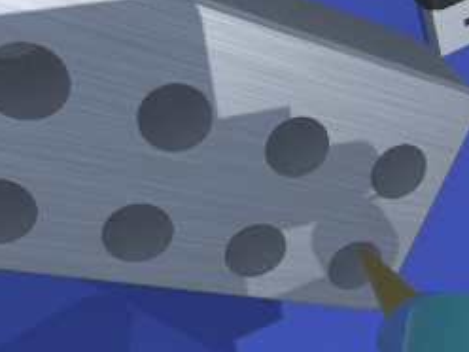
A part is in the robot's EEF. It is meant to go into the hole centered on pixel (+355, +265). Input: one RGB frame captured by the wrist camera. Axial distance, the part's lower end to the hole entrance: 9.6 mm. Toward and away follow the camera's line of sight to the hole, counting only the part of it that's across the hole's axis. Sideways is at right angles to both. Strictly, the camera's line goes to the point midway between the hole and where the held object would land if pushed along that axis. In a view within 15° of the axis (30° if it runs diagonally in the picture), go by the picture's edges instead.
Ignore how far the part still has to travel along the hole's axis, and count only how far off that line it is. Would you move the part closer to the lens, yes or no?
No

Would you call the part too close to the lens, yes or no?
Yes

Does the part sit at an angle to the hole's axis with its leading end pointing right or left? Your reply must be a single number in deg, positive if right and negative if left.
0

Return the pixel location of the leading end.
(363, 251)

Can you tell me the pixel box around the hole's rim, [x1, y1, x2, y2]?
[327, 241, 381, 289]

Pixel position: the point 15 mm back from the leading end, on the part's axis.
(396, 297)

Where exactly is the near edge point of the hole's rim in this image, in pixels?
(342, 247)

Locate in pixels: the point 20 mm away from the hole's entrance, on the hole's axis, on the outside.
(395, 324)

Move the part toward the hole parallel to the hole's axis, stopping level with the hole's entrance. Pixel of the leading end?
(344, 225)
